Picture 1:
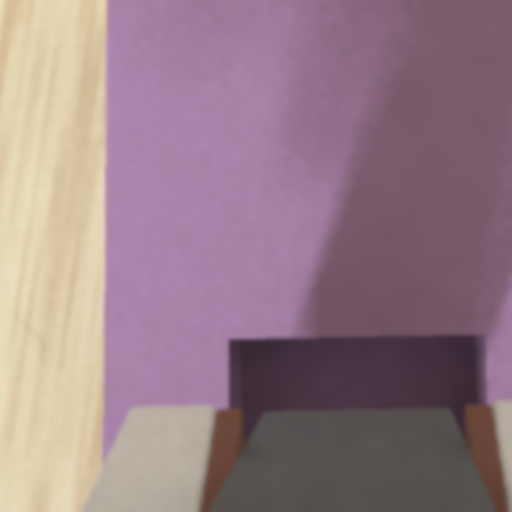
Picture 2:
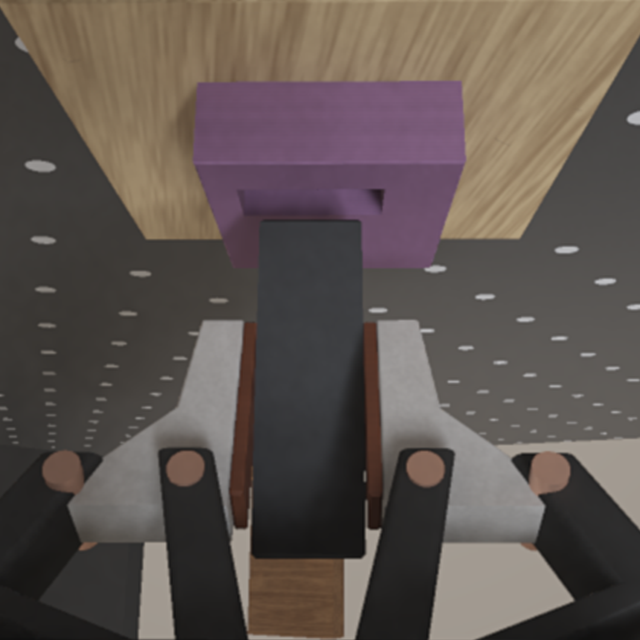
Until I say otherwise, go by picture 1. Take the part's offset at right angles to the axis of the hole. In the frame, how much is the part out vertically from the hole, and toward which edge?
2 mm, toward the bottom edge
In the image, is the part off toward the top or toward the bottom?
Bottom
